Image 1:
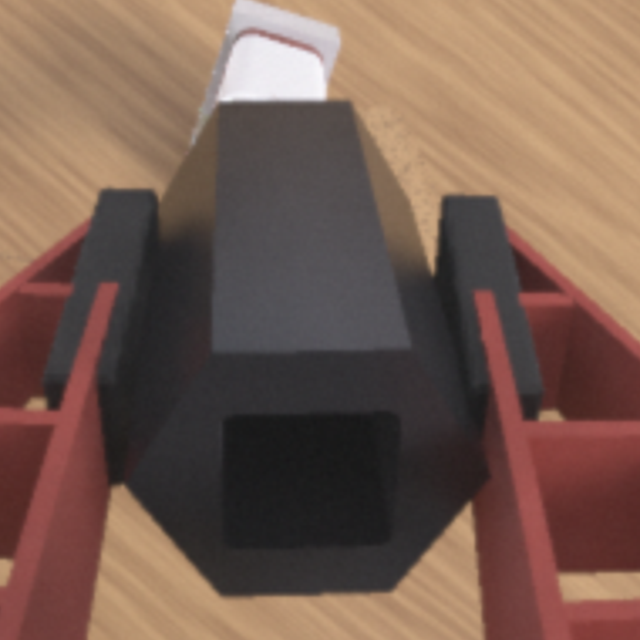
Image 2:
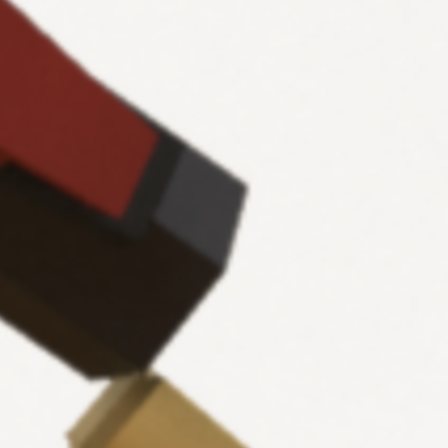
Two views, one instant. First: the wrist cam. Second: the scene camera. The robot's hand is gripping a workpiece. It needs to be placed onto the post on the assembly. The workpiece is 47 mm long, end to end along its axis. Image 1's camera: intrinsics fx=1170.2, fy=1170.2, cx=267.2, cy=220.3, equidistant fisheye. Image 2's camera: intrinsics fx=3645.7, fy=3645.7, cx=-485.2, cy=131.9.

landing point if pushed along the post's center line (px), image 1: (284, 193)
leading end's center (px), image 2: (172, 286)
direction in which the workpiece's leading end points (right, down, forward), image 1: [-0.03, -0.46, 0.89]
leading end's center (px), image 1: (284, 200)
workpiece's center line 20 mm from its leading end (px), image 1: (292, 294)
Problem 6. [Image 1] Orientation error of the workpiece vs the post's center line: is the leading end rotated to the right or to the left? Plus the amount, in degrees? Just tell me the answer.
3° left
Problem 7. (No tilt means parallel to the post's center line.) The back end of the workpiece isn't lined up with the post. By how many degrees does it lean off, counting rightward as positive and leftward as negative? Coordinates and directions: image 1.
+3°
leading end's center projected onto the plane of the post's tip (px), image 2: (188, 300)
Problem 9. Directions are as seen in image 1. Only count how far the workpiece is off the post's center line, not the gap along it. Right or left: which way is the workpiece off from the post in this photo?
It's off to the right.
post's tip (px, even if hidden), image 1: (249, 306)
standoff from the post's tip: 2.3 mm
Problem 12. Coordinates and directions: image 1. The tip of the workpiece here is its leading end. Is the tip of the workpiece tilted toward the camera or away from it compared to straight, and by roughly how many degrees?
Toward the camera, 6°
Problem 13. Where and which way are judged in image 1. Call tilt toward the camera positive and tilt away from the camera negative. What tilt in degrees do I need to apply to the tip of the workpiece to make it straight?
-6°
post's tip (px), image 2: (102, 403)
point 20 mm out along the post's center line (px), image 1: (242, 390)
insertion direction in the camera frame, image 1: [0.02, -0.35, 0.94]
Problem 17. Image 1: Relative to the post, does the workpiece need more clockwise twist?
Yes.
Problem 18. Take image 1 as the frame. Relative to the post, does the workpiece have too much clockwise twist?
No.
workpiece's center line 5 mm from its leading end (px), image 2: (134, 260)
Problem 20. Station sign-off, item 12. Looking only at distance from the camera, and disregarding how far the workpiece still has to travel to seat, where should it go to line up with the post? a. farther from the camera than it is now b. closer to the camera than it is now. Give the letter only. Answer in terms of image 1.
a
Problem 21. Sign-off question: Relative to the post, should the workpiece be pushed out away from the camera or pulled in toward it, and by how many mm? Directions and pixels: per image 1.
Out away from the camera, 13.9 mm
